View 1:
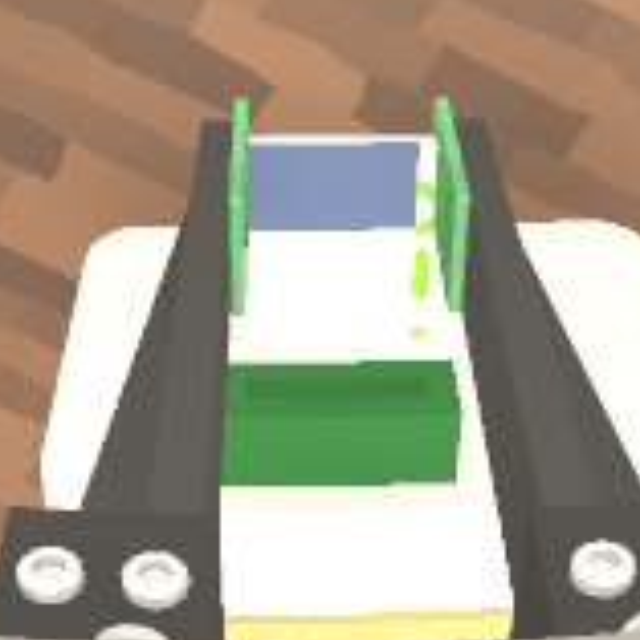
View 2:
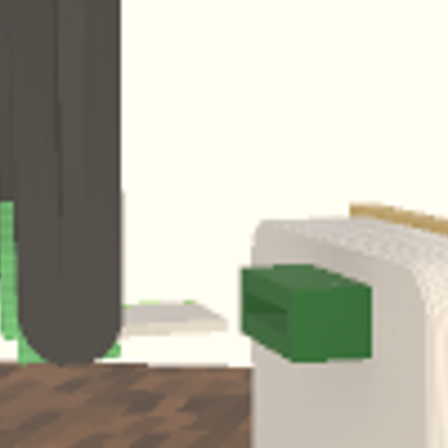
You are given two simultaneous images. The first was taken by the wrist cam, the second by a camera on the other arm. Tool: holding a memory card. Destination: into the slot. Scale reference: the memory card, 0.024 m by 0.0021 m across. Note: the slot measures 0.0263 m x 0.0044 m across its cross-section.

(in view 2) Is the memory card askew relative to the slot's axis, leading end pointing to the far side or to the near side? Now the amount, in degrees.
0°

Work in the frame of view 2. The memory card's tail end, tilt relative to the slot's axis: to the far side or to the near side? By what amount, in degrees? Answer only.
0°

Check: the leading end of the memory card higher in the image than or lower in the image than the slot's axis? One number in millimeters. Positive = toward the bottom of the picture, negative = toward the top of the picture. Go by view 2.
0.0

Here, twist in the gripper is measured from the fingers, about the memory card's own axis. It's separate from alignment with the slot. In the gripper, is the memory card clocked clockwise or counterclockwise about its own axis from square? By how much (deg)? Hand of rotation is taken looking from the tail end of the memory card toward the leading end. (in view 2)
0°
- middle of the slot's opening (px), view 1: (336, 388)
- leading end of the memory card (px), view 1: (337, 335)
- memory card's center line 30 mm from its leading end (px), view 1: (342, 153)
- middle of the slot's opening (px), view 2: (265, 312)
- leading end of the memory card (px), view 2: (211, 315)
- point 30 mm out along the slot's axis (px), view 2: (98, 321)
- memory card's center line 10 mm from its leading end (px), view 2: (155, 318)
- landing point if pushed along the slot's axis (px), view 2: (265, 312)
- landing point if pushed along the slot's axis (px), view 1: (336, 388)
